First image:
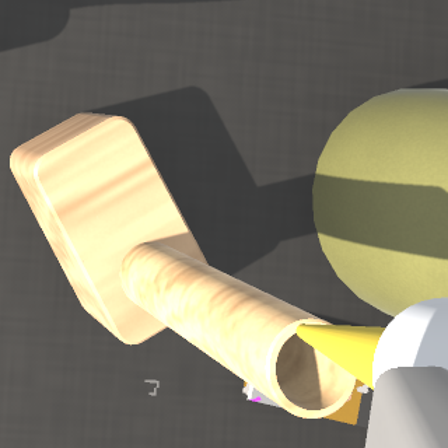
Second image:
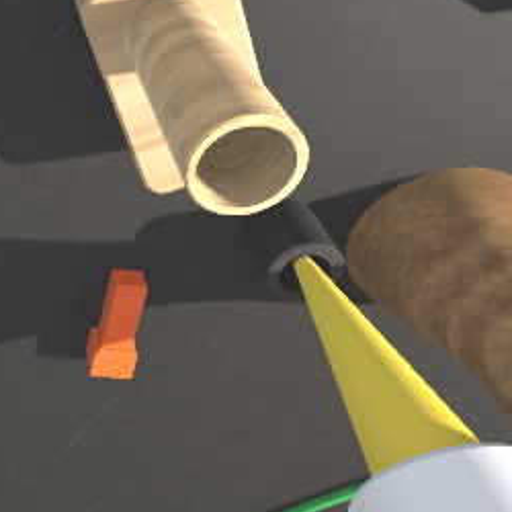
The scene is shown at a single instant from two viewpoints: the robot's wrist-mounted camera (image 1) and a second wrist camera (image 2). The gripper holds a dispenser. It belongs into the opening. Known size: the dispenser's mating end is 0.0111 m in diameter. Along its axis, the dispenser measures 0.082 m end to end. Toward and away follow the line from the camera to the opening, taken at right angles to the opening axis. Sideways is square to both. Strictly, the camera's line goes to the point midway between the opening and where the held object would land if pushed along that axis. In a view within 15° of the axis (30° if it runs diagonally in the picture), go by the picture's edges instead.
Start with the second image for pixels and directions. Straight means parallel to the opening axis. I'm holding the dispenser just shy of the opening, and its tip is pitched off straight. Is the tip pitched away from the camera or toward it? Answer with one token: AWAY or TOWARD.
TOWARD

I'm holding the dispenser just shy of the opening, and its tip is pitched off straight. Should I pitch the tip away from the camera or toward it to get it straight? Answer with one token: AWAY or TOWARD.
AWAY

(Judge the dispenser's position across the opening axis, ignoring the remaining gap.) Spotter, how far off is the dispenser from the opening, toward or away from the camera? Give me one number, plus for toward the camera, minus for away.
-11.7 mm

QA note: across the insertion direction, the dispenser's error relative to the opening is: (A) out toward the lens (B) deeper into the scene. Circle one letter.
B
